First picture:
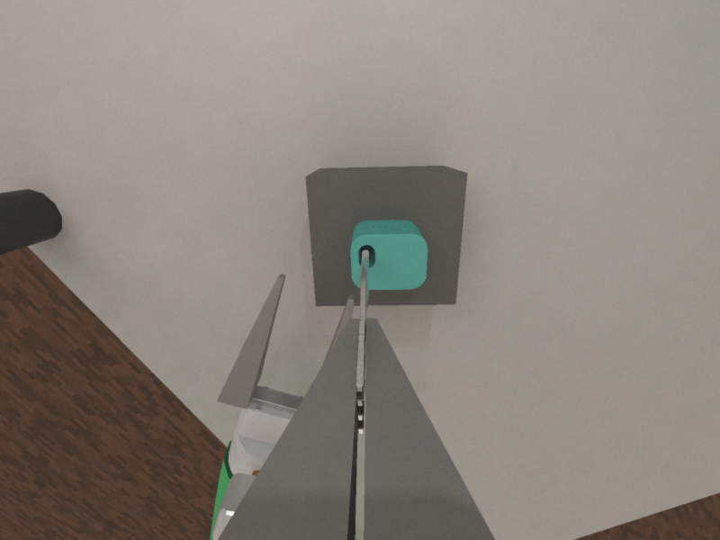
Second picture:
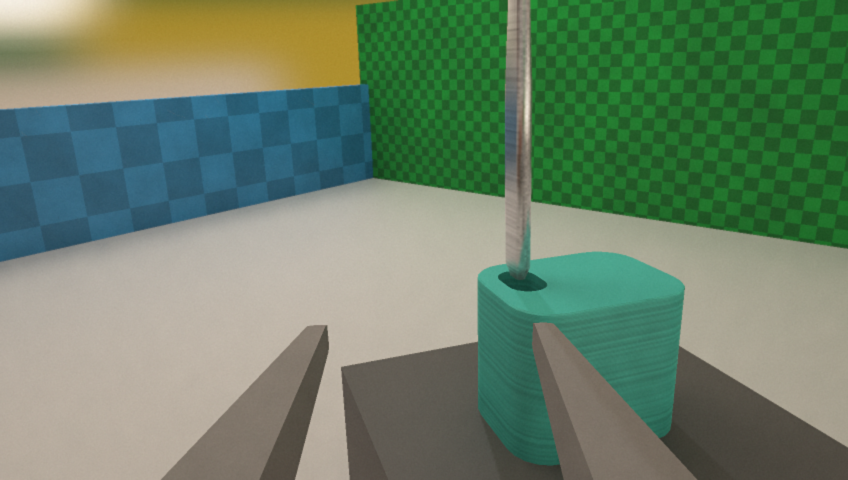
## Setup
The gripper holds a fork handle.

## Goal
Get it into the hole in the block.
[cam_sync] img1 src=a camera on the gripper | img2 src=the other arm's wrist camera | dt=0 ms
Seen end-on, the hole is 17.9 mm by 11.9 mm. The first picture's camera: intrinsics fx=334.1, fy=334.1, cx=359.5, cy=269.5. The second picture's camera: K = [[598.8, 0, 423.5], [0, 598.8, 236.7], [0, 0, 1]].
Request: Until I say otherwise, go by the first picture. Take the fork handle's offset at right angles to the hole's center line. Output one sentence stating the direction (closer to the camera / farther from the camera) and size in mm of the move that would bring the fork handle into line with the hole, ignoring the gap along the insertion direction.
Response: Move it 1 mm farther from the camera.

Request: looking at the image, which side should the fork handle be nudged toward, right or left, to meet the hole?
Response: right

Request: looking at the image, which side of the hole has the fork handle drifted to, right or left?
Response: left
